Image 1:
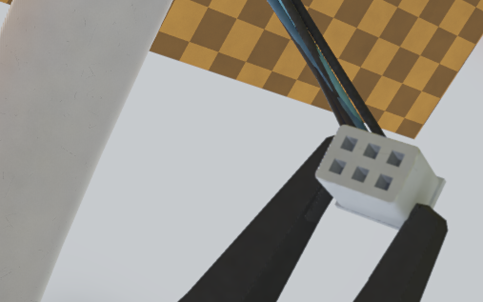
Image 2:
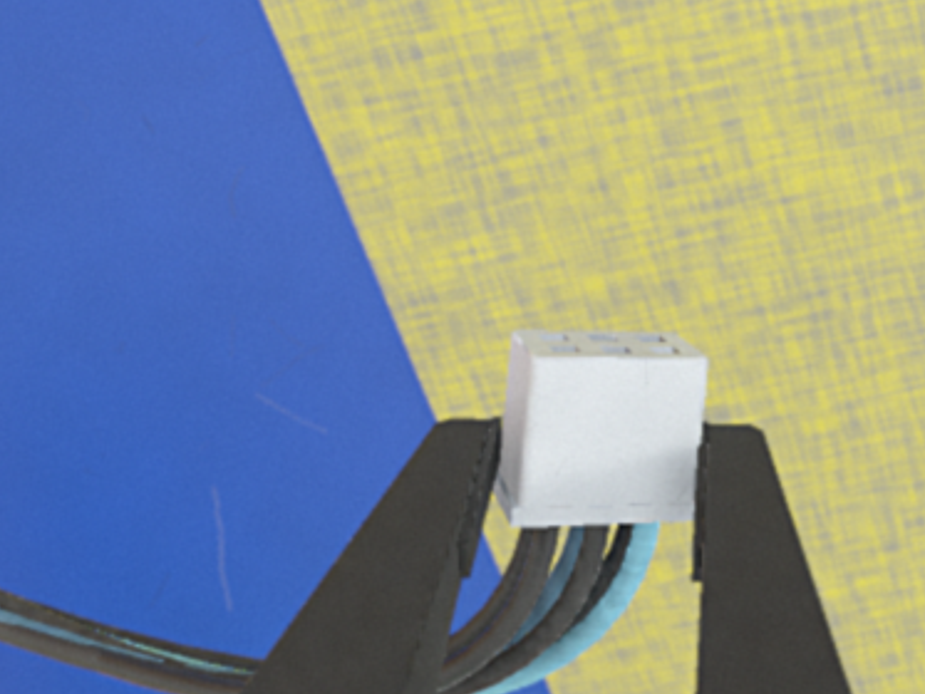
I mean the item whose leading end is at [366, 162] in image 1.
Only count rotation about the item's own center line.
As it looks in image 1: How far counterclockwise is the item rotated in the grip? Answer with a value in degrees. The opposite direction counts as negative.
19.5
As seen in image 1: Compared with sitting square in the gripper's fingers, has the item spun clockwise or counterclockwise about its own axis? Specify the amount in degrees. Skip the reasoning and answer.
19.5 degrees counterclockwise
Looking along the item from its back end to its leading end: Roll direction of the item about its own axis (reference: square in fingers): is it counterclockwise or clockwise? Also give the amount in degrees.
19.5 degrees clockwise
